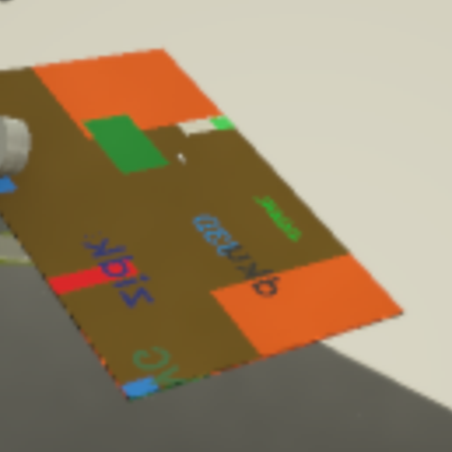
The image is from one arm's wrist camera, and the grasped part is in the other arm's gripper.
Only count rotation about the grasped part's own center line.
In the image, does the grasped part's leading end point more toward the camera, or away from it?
Toward
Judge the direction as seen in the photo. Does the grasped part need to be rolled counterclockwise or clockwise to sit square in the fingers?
Clockwise
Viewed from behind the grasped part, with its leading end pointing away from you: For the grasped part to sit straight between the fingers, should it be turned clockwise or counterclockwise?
Counterclockwise
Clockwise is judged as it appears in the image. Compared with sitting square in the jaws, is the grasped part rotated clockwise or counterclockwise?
Counterclockwise
